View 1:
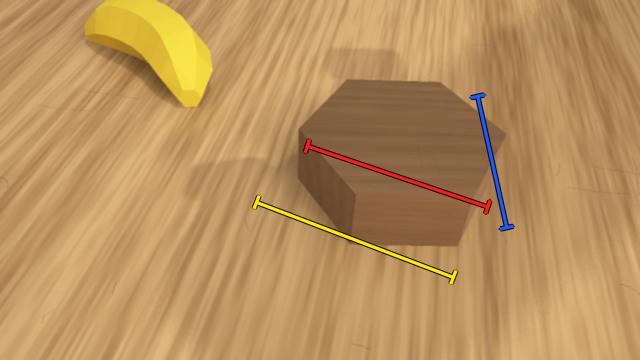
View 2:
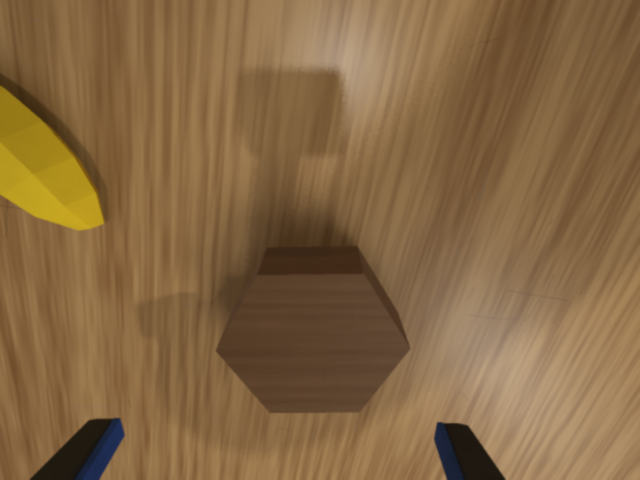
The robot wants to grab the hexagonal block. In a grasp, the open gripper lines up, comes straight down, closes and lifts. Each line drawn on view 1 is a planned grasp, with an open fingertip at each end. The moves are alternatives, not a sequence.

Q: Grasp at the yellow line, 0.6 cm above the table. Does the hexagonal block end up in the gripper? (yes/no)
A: no

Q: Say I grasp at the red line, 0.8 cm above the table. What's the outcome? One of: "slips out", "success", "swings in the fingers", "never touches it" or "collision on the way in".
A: success
